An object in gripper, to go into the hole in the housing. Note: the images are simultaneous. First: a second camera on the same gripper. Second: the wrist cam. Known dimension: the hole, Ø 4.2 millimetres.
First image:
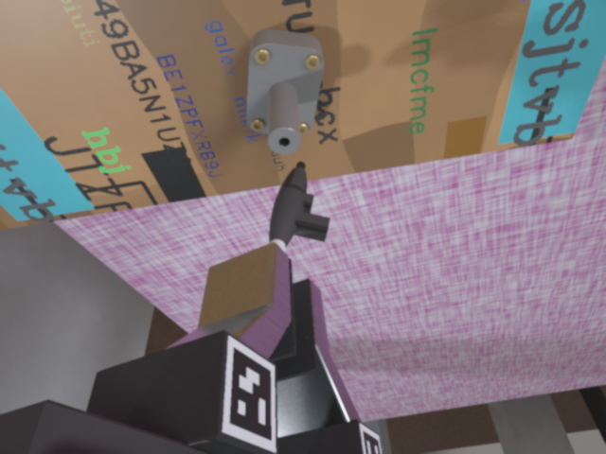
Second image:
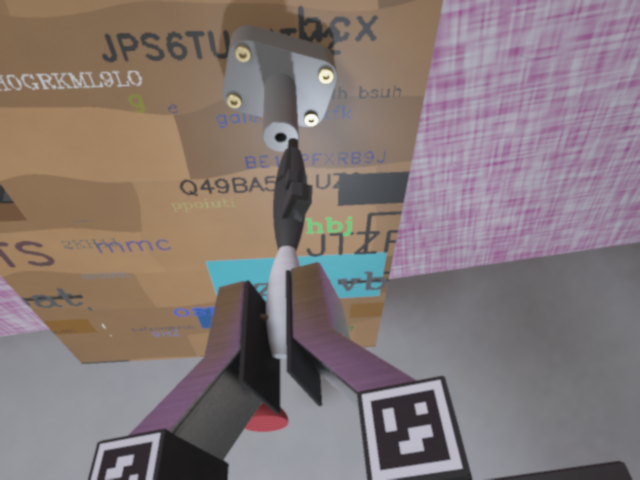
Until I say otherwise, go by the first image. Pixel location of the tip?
(301, 165)

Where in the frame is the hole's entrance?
(284, 142)

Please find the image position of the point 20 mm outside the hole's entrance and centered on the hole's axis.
(285, 175)

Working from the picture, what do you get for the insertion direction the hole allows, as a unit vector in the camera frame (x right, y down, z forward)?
[-0.05, -0.75, 0.66]

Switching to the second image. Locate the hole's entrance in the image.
(280, 137)

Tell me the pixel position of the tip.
(293, 141)

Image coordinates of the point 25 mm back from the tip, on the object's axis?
(290, 201)

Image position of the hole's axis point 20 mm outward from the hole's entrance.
(281, 172)

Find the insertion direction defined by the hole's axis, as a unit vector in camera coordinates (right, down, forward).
[-0.06, -0.75, 0.66]

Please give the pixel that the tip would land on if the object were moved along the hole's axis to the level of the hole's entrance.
(292, 124)

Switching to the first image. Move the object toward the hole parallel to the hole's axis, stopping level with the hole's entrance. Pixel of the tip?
(299, 148)

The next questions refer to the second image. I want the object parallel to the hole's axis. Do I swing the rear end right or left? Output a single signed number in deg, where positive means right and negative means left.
4

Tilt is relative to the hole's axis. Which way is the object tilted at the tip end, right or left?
Right

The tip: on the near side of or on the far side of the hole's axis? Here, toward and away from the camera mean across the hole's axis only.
Near side

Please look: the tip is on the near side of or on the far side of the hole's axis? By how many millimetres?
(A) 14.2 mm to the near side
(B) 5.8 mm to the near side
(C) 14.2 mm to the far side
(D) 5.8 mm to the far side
B

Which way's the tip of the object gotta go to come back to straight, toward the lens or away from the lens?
Away

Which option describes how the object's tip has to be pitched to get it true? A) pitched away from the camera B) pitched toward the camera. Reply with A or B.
A

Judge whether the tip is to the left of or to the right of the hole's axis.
Right

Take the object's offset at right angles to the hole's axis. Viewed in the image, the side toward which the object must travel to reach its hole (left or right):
Left

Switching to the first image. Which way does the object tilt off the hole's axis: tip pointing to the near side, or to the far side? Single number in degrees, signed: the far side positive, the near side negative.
3

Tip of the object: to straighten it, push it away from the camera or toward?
Toward

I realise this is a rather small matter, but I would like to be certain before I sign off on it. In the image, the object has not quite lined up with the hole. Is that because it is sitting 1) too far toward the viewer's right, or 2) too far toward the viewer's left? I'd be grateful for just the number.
1
